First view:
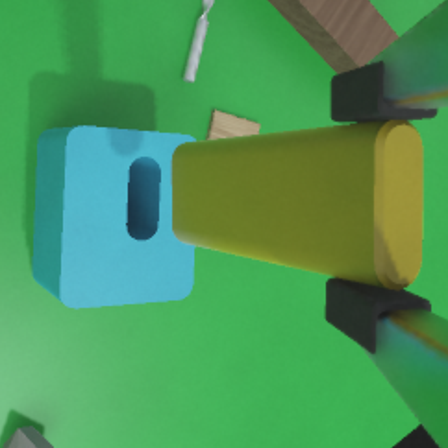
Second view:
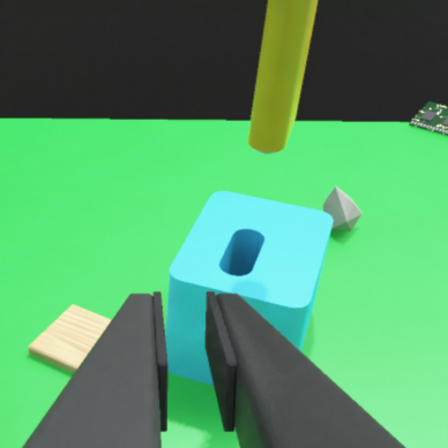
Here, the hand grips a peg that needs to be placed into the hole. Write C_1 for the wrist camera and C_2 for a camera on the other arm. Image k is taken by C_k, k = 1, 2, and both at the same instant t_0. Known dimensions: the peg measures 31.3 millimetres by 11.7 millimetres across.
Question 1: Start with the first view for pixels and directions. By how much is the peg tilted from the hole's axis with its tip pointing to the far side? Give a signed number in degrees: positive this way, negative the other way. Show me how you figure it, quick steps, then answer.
If it were straight, the peg would be seen about 24° from end-on
It's seen about 23° from end-on
Its back end leans 24 - 23 = 1° to the near side, so its tip points to the far side
So: 1

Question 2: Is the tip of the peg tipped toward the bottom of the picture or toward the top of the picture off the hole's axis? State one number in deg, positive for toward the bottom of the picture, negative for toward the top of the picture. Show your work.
Tip at [188, 192]
50 mm back along its center line: [270, 197]
If it were straight, that would be at [273, 205]
The difference has a component of 7.1 px toward the top of the picture
At about 4.11 px/mm, that's 7.1 / 4.11 = 1.7 mm
Its back end leans asin(1.7 / 50) = 2° that way, so its tip points toward the bottom of the picture
So: 2

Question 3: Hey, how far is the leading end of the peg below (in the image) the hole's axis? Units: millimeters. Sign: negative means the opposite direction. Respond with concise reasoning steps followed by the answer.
Tip at [188, 192], hole at [143, 198]
Gap along the axis ≈ 51.0 mm
Pushed straight in, it lands at [132, 184]
Its miss has a component of 11.9 px toward the top of the picture
Scale that way ≈ 2.67 px/mm
Offset = 11.9 / 2.67 = 4.5 mm
So: -4.5

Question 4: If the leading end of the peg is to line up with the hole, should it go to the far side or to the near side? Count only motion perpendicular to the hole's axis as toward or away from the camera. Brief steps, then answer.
The first view: tip at [188, 192], hole at [143, 198]
The second view: tip at [271, 132], hole at [242, 251]
Let g be the gap along the axis, d the offset away from the first view's camera, and s the offset downward in the first view
s ≈ -4.5 mm
In the first view it looks 12.5 mm out along the axis: 0.34 g + 0.94 d + 0.02 s = 12.5
In the second view it looks 38.7 mm out along the axis: 0.82 g + 0.17 d + 0.54 s = 38.7
Solving: g = 51.2 mm, d = -5.1 mm
So: far side

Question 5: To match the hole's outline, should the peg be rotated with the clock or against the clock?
with

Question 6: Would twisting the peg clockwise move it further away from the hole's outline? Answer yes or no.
No

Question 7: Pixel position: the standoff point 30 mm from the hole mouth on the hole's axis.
[175, 204]

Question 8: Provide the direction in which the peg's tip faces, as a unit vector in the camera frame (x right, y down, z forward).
[-0.59, -0.02, 0.80]

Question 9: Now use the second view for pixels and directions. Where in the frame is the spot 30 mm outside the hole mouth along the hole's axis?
[252, 180]

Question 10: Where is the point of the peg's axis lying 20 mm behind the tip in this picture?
[281, 72]

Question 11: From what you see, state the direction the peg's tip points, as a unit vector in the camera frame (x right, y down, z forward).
[-0.03, 0.77, 0.64]

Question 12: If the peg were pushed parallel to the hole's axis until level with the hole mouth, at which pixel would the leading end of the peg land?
[251, 261]
